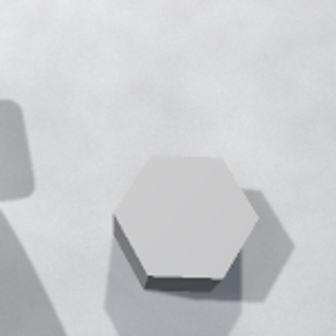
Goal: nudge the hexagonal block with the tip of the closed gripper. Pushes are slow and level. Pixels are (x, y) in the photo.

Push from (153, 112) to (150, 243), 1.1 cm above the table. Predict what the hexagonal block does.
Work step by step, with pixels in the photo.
In the photo, it goes mostly down.
The center of mass is at (181, 226).
The push's line passes left of the center of mass.
Pushing down, left of the center of mass, turns it counterclockwise.
Answer: It slides, and turns counterclockwise by about 40° (seen from above).
